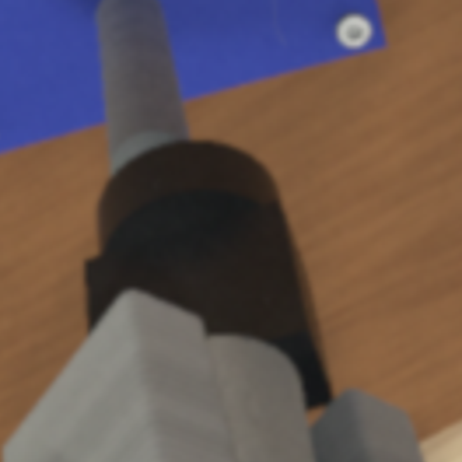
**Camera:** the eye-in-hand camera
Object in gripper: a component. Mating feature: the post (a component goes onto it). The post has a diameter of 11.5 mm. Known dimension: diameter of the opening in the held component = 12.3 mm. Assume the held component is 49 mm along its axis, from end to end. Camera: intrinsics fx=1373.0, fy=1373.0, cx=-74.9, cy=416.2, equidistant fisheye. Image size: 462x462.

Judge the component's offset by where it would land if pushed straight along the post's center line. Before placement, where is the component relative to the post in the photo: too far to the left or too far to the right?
It's too far to the right.

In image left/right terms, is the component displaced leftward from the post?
No

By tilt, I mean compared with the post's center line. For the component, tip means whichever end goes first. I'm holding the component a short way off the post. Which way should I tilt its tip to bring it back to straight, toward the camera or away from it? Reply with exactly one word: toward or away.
away

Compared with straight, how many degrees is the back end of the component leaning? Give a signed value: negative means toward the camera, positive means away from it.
+11°
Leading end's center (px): (189, 213)
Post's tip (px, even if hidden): (154, 177)
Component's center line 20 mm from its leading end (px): (205, 324)
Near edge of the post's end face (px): (150, 152)
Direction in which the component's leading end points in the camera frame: [0.04, -0.74, 0.67]
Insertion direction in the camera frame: [0.08, -0.60, 0.80]
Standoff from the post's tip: 11.7 mm
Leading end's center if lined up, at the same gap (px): (160, 219)
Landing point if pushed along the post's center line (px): (181, 171)
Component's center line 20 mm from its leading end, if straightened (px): (203, 298)
